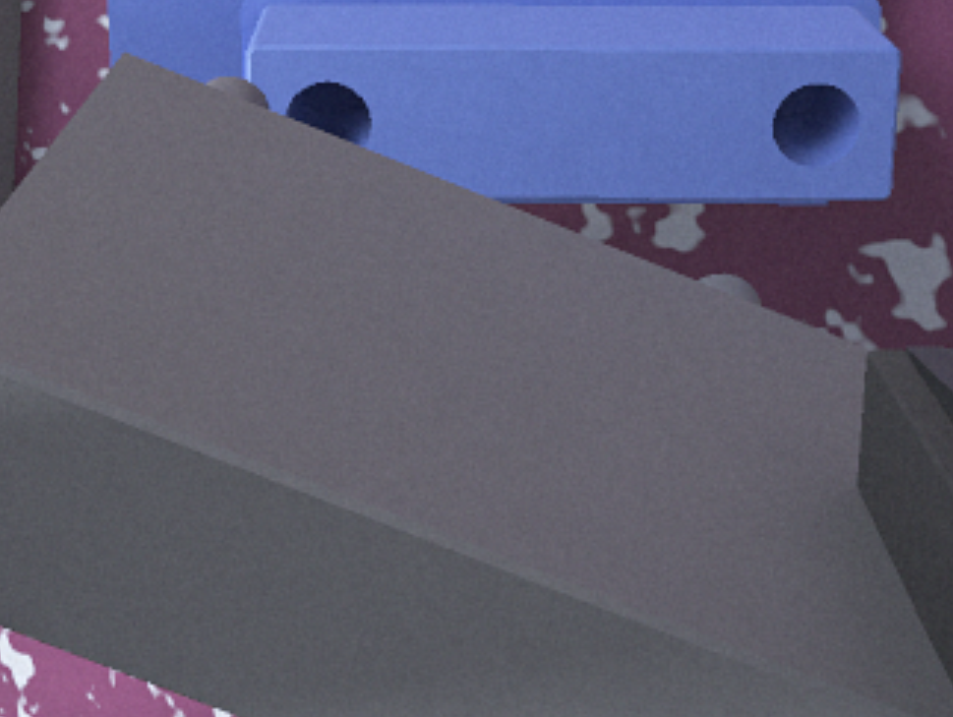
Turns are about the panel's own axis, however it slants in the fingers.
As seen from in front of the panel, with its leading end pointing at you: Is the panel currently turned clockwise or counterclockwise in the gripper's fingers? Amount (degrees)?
Counterclockwise, 22°
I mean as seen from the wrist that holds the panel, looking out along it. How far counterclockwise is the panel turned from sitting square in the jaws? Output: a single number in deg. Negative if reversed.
-22
